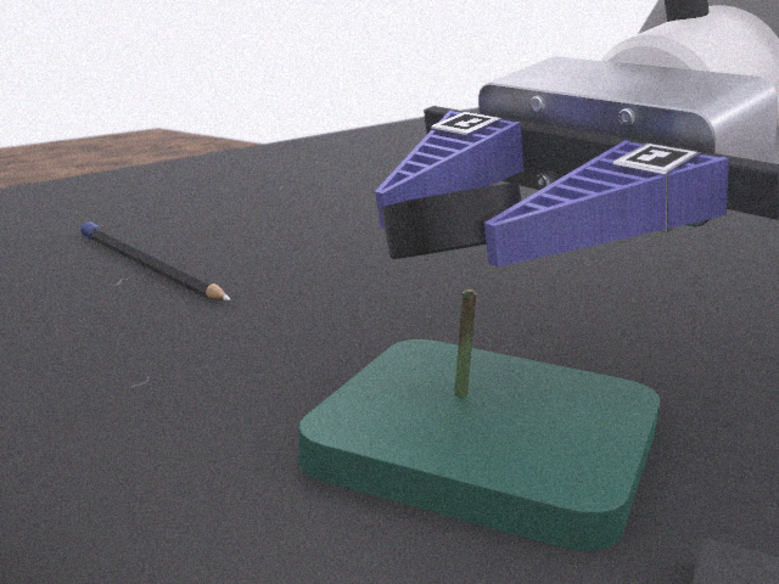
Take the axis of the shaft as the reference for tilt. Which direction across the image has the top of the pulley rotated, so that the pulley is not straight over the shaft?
Left
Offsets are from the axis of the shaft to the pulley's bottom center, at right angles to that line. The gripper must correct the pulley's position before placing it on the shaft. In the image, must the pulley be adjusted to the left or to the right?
To the right
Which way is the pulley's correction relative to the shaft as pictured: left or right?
Right
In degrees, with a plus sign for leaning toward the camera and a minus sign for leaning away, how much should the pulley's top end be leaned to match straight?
+14°
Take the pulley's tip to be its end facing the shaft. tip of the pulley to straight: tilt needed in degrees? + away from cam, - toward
+14°
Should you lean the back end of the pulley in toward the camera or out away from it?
toward
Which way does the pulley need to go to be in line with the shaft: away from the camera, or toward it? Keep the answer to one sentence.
It needs to go toward the camera.
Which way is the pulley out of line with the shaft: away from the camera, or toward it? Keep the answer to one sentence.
It is out of line away from the camera.
